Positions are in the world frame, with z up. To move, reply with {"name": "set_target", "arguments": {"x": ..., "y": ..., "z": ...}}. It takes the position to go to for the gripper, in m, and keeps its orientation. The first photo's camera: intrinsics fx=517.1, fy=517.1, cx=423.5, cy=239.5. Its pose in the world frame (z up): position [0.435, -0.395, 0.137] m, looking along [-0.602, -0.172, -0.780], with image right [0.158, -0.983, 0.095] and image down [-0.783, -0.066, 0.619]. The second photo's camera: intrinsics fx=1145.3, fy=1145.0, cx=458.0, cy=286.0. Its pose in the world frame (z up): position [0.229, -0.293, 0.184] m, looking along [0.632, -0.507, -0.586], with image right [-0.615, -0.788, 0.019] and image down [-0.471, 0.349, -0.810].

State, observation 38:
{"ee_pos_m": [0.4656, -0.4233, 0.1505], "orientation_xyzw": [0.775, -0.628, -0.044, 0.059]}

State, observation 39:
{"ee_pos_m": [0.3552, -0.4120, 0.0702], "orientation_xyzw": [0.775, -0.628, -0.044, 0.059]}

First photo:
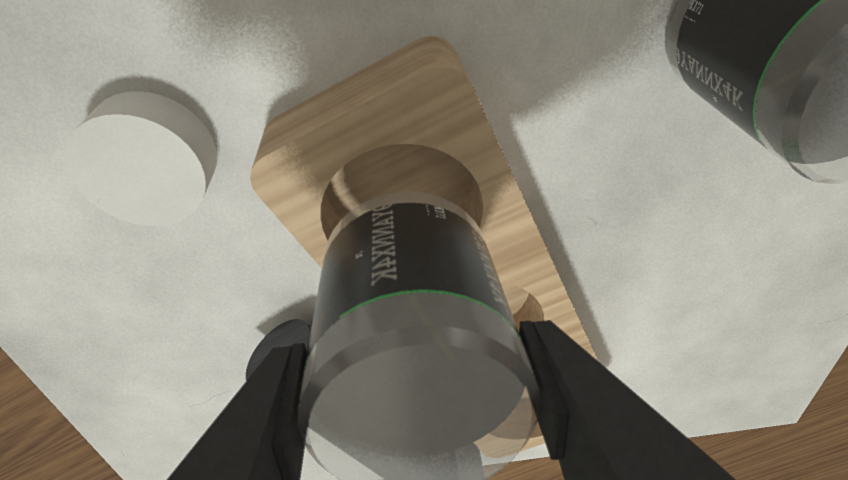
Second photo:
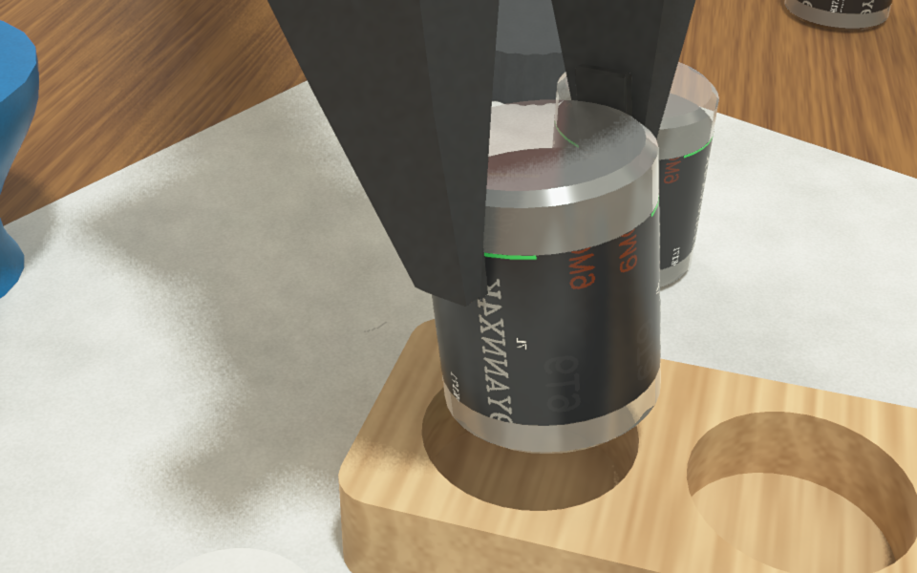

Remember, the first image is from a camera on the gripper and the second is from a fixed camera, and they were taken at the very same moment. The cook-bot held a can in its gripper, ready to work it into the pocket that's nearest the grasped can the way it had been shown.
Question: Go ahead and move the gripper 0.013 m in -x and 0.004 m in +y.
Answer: {"name": "set_target", "arguments": {"x": 0.3422, "y": -0.4080, "z": 0.0702}}

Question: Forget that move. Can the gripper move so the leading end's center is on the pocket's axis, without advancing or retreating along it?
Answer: {"name": "set_target", "arguments": {"x": 0.3599, "y": -0.4113, "z": 0.0702}}

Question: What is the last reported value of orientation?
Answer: [0.775, -0.628, -0.044, 0.059]
